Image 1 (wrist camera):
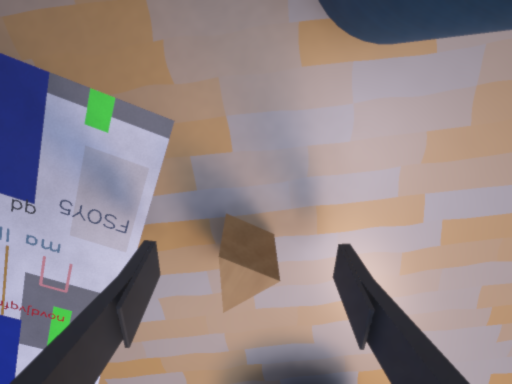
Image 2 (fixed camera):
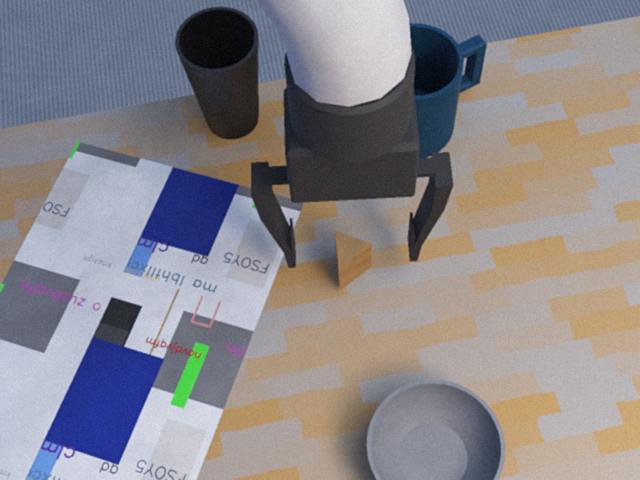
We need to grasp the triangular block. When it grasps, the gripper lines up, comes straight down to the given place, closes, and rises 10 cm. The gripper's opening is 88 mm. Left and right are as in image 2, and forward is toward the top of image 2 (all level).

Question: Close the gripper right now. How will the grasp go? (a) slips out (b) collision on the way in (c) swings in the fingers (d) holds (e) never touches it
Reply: d
